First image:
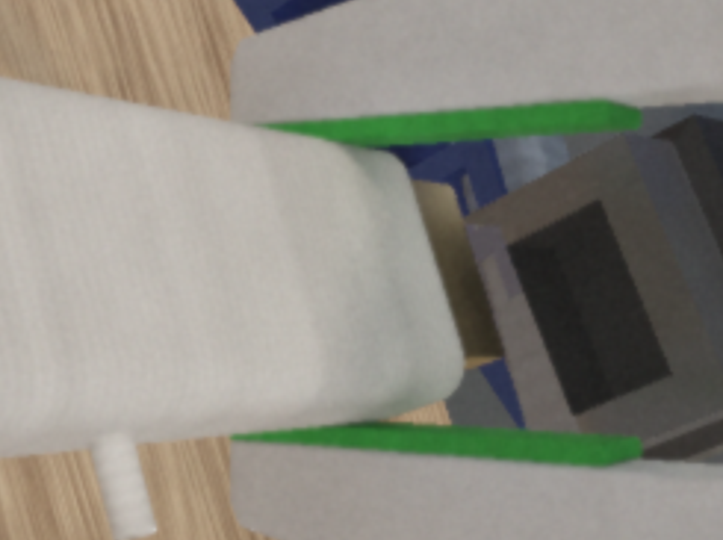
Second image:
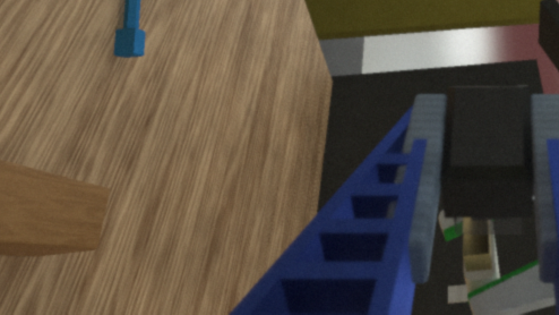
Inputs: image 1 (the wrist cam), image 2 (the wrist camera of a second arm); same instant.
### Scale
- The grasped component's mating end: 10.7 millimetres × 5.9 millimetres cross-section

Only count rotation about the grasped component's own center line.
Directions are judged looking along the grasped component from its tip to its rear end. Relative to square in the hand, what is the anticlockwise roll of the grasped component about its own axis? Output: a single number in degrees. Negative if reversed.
-20
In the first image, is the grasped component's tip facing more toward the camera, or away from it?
away
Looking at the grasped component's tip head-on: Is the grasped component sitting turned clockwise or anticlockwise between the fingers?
clockwise
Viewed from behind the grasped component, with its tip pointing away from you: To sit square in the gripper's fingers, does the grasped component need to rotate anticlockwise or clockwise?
clockwise
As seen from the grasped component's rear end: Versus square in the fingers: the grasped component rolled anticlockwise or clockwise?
anticlockwise
